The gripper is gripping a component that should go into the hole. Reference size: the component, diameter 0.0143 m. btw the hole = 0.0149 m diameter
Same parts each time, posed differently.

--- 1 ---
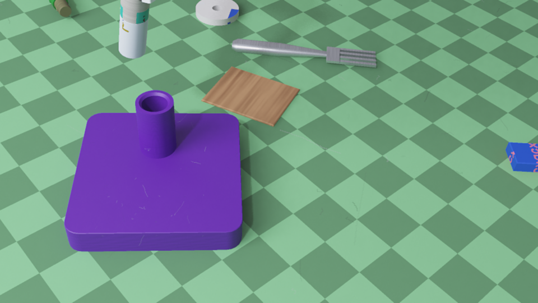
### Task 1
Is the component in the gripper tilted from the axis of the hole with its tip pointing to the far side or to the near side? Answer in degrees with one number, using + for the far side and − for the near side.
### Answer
+9

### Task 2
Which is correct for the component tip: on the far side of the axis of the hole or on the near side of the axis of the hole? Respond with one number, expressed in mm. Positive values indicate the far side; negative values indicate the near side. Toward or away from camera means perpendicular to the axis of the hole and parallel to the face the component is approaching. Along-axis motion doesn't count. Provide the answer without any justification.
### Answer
+7.7
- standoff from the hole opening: 30.9 mm

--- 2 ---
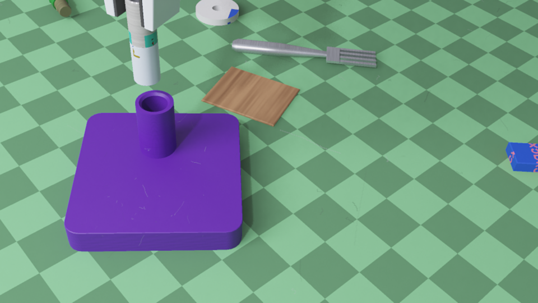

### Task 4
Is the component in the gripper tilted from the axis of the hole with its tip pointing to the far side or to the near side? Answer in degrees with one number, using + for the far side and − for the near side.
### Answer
0

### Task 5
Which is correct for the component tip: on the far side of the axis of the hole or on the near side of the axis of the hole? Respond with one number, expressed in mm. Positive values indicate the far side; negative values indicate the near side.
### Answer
-3.2
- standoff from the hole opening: 19.5 mm

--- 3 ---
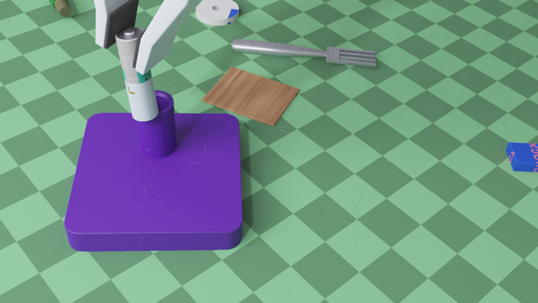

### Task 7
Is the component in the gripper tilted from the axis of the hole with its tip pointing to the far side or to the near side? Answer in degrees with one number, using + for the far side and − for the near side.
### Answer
-5

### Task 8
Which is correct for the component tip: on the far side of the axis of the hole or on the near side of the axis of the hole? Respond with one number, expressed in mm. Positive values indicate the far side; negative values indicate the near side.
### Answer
-10.9
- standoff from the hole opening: 0.9 mm

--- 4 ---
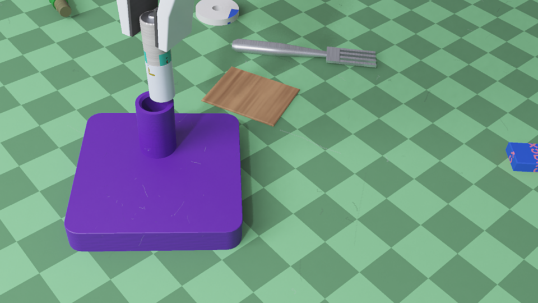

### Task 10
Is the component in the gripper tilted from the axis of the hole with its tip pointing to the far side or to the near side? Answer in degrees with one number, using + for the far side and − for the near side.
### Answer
-2

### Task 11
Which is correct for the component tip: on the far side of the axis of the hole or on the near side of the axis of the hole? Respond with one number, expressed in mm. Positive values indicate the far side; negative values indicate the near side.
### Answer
+1.2
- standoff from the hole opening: 3.6 mm

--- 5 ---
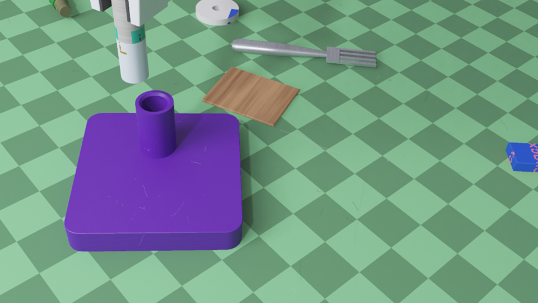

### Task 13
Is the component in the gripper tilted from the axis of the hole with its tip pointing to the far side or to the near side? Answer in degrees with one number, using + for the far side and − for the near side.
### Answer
0

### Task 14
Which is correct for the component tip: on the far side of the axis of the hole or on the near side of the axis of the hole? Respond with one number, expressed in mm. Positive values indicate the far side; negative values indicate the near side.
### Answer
-11.3
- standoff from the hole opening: 27.7 mm

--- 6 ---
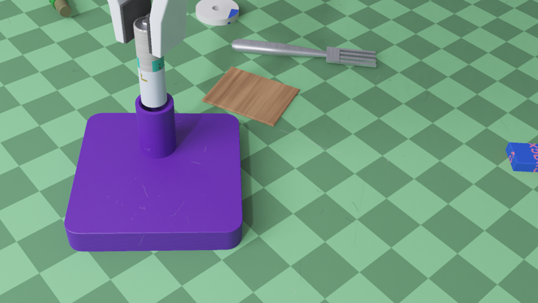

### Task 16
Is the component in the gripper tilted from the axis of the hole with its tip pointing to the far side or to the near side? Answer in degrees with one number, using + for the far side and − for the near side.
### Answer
0

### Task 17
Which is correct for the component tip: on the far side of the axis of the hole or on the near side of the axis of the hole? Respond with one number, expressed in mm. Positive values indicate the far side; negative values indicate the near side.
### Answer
0.0
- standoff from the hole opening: 1.5 mm

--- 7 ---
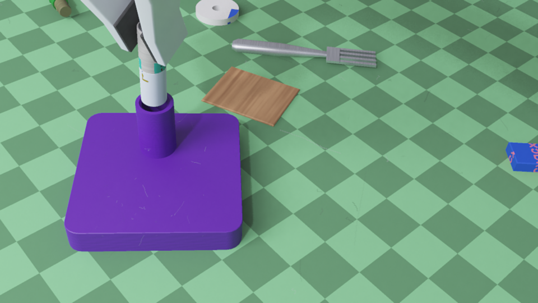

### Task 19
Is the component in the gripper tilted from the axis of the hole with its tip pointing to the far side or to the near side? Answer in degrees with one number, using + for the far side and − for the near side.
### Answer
+5

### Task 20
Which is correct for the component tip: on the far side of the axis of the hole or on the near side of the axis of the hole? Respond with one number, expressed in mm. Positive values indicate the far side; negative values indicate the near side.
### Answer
0.0
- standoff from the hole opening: 2.8 mm

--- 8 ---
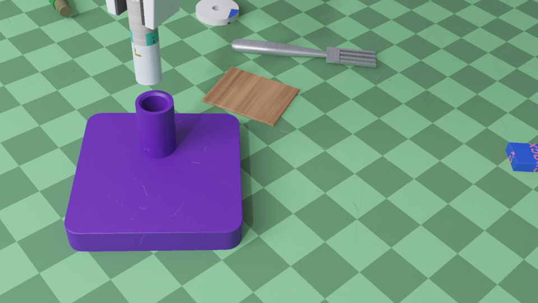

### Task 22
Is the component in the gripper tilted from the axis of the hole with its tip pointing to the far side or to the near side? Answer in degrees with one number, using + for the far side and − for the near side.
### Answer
-4

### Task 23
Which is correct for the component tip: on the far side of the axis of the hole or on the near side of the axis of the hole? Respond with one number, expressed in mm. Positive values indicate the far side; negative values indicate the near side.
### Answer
-0.6
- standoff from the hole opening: 17.1 mm
